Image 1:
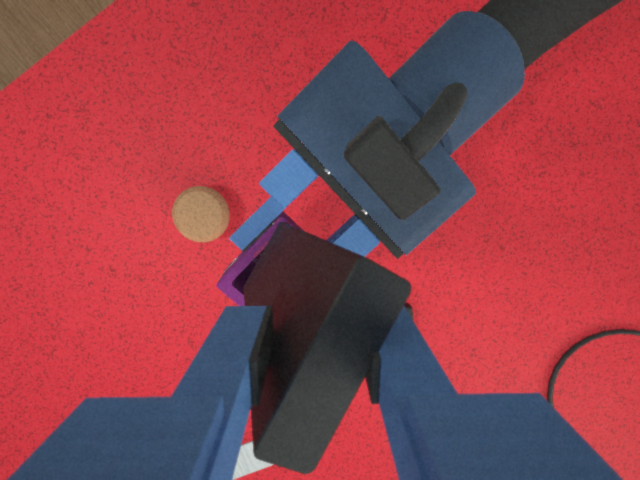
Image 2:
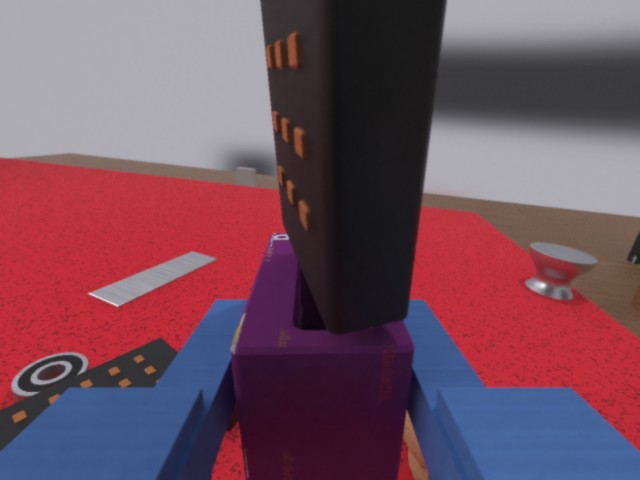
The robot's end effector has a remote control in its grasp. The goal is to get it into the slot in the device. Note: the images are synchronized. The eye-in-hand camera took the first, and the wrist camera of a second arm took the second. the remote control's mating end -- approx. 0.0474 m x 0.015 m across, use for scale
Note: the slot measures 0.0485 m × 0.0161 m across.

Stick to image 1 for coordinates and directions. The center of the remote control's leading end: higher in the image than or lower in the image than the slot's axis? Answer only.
Higher
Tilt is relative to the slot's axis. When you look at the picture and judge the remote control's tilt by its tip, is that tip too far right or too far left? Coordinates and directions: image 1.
The tip is too far left.
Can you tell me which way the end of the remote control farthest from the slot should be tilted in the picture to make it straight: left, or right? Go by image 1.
Left
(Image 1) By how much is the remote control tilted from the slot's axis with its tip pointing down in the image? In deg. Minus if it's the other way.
4
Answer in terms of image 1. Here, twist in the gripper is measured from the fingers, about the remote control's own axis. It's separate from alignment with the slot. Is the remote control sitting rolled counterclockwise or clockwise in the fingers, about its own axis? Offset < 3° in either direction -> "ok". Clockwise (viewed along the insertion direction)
Clockwise
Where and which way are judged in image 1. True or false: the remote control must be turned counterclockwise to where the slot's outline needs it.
False
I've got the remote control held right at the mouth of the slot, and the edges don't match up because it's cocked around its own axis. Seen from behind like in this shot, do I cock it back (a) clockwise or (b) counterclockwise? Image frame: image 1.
a
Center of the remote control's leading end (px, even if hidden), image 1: (272, 260)
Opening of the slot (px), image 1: (266, 264)
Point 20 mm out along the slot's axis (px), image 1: (264, 273)
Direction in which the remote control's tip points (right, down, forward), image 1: [-0.25, -0.11, 0.96]
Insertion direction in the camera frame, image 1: [-0.12, -0.18, 0.98]
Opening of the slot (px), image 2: (328, 271)
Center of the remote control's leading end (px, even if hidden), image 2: (330, 258)
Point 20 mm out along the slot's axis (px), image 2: (329, 194)
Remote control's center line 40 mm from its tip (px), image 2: (326, 60)
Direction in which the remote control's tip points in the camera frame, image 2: [0.04, 0.88, 0.48]
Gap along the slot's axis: 6 mm
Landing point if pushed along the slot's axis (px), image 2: (330, 283)
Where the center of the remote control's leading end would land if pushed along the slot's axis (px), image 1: (272, 257)
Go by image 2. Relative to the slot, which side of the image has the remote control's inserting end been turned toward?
Right
